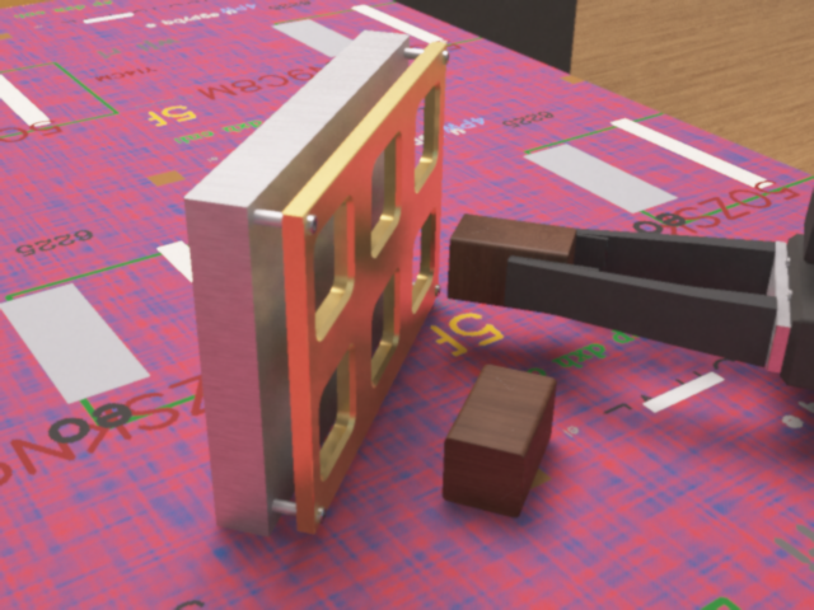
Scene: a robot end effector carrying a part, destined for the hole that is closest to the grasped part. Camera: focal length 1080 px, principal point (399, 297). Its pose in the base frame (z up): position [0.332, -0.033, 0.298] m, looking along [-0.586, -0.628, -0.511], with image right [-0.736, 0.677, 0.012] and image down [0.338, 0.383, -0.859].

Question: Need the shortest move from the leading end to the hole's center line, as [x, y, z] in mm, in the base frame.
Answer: [0.4, 0.2, -4.7]

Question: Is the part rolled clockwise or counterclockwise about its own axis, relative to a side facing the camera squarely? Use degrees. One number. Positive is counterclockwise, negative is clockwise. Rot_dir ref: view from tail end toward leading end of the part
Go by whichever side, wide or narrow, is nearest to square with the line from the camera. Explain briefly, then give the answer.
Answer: Across its leading end, its midline runs from (454, 285) to (457, 224)
Square to the camera, that would run from (451, 289) to (460, 222)
So it's rolled about 26° counterclockwise
Answer: 26

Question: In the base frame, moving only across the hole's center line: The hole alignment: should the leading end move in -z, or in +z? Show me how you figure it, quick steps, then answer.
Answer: Move down in the image ≈ 4.3 mm, along [0.42, 0.25, -0.87]
Move away from the camera ≈ 2.0 mm, along [-0.75, -0.45, -0.49]
z: 4.3 × -0.87 + 2.0 × -0.49 = -4.7 mm
Answer: -z

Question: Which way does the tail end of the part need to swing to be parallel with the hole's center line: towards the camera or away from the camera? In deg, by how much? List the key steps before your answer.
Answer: If it were straight, the part would be seen about 79° from end-on
It's seen about 79° from end-on
Its tail end leans 79 - 79 = 0°
Answer: 0 deg

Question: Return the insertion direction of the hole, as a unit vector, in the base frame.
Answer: [0.52, -0.86, 0.00]

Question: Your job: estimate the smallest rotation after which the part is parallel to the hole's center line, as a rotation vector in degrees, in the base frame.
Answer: [0, 0, 0]

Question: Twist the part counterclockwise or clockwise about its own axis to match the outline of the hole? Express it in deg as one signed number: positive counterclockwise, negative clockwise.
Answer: 3
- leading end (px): (455, 255)
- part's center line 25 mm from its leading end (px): (506, 262)
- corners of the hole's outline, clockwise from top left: (435, 206), (433, 275), (412, 314), (414, 242)
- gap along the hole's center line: 15.6 mm
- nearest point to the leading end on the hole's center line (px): (455, 264)
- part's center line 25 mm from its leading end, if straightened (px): (506, 263)
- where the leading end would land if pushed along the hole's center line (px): (424, 251)
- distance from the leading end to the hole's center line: 4.8 mm
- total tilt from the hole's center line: 0 deg
